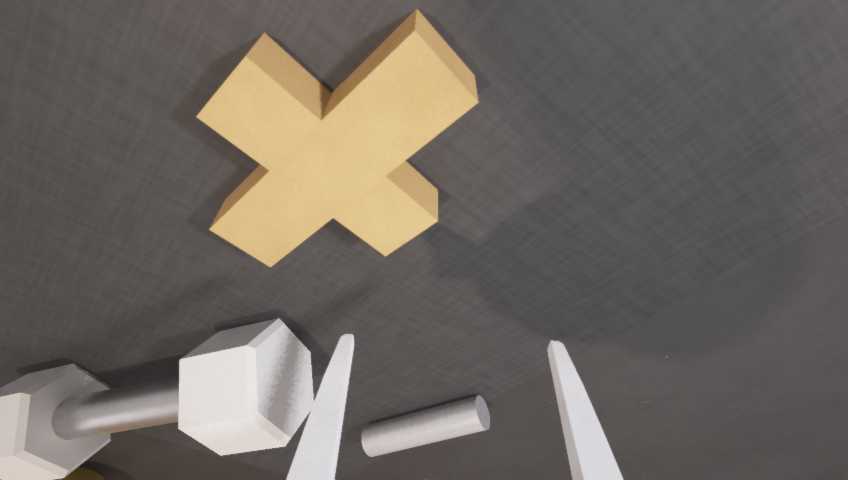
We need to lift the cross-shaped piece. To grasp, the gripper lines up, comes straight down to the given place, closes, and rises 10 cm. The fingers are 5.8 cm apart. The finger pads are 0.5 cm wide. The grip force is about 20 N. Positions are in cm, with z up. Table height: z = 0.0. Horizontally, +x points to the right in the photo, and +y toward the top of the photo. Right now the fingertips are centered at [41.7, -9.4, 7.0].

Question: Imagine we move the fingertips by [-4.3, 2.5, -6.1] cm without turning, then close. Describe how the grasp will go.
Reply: It's held firmly, and lifts cleanly.
